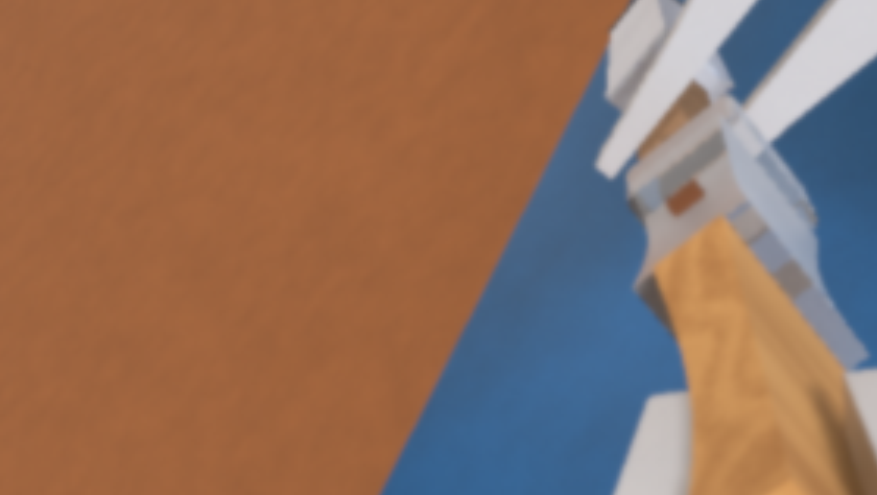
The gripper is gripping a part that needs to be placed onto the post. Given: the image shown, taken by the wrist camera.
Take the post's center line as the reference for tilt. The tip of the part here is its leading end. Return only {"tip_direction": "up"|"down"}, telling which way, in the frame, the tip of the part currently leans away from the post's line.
{"tip_direction": "up"}

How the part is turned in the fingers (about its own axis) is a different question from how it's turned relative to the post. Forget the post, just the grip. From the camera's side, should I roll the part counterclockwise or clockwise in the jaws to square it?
clockwise

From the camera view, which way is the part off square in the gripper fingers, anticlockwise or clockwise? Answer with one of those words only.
anticlockwise

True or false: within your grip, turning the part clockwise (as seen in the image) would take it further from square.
False

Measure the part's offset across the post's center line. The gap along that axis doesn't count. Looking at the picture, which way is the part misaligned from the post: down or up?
Up

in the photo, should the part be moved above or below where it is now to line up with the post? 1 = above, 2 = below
2

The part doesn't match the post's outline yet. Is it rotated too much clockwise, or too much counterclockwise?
It's rotated too much clockwise.

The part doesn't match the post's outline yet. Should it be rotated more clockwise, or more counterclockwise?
It should be rotated more counterclockwise.

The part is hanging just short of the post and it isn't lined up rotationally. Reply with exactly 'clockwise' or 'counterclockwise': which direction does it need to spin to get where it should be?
counterclockwise

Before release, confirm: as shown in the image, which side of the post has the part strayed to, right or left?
Right
